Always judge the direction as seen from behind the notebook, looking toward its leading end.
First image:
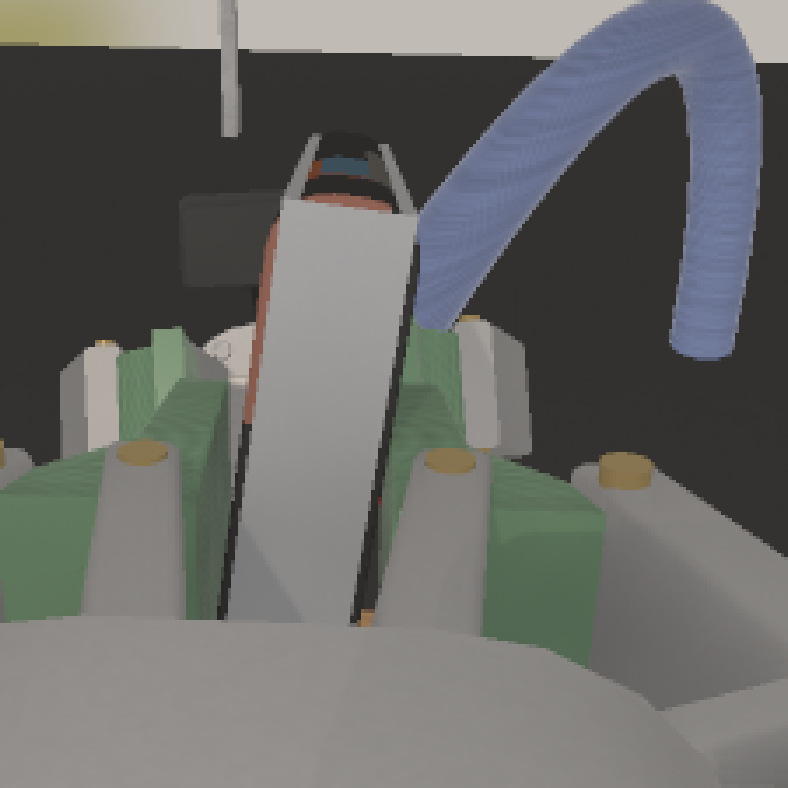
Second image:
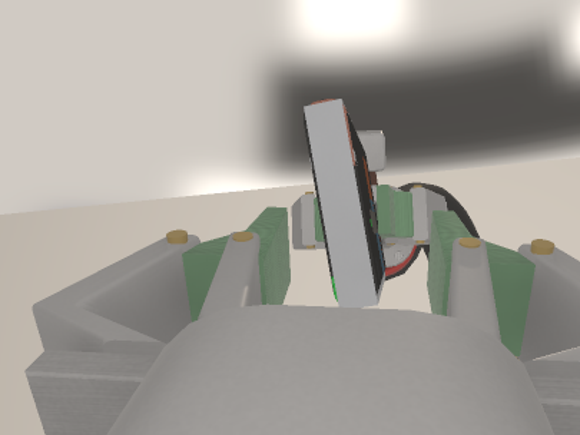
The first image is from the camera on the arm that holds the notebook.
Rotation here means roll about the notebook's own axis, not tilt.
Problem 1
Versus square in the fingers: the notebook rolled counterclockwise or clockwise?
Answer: clockwise
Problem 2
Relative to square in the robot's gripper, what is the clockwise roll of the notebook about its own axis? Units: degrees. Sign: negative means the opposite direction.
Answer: 7
